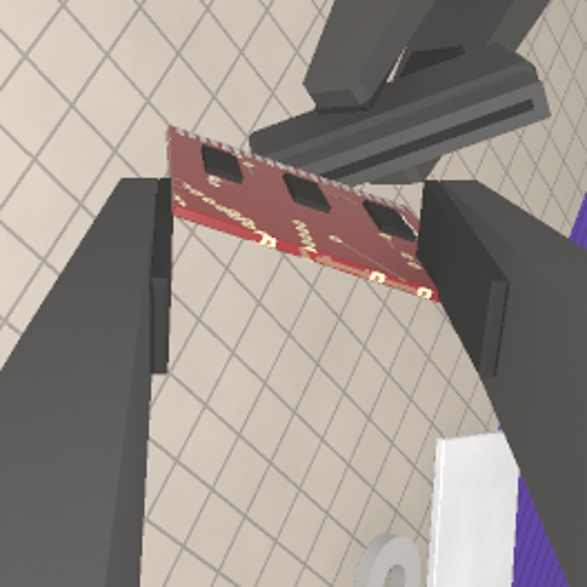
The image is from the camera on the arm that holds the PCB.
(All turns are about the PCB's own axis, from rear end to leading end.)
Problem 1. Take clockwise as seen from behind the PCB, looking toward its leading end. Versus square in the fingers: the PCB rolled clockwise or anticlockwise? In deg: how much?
clockwise, 19°

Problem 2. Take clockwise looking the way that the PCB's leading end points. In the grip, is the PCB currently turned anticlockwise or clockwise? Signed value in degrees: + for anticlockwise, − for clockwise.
-19
